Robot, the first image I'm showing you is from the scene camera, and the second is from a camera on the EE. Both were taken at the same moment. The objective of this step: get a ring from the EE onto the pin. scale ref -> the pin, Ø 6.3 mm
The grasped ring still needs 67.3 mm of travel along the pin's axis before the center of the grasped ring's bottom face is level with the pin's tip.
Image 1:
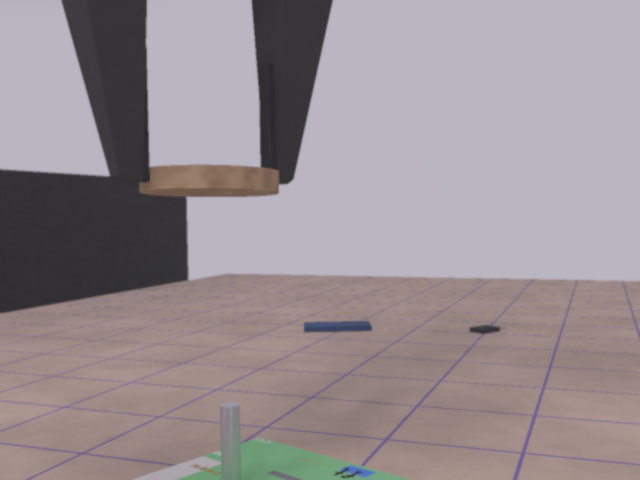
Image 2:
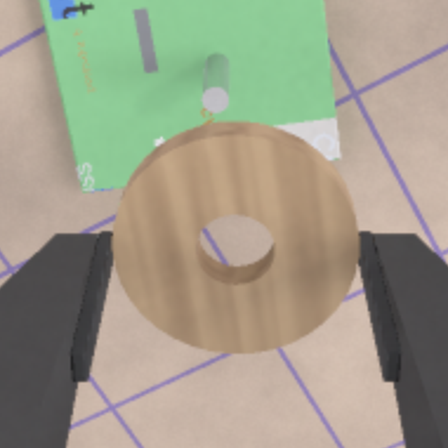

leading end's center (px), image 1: (210, 193)
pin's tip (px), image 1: (229, 404)
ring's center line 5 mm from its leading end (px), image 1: (210, 177)
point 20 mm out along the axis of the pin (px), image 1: (228, 342)
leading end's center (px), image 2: (236, 232)
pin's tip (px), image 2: (215, 99)
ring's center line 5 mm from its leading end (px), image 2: (235, 245)
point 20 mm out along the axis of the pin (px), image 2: (214, 130)
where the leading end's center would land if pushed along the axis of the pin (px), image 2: (236, 104)
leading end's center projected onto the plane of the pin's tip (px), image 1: (214, 406)
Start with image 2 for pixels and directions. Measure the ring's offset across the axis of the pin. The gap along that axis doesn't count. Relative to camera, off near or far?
Far
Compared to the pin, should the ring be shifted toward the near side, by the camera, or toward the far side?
Toward the near side, 1 mm.
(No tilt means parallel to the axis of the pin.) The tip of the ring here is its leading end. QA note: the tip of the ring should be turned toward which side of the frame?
Left
